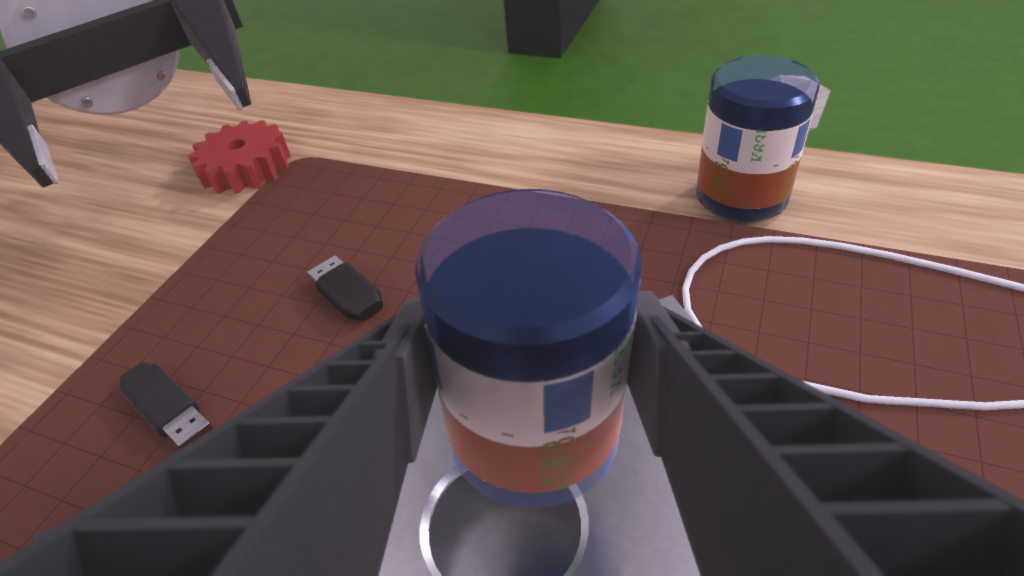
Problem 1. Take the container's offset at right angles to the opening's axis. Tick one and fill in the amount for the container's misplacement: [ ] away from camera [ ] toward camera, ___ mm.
Away from camera, 4.9 mm

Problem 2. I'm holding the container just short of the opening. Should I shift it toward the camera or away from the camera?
I should shift it toward the camera.

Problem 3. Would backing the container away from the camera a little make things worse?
Yes

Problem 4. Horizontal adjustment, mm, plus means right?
-10.8 mm

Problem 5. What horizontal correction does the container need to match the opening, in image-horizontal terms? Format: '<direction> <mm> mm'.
left 10.8 mm

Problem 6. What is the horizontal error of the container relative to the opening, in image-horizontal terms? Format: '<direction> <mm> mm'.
right 10.8 mm

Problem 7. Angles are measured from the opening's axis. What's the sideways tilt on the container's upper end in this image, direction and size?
Right, 2.4°

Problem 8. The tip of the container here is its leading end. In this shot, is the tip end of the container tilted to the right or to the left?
It's tilted to the left.

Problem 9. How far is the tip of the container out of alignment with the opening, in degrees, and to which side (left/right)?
2.4 degrees, left
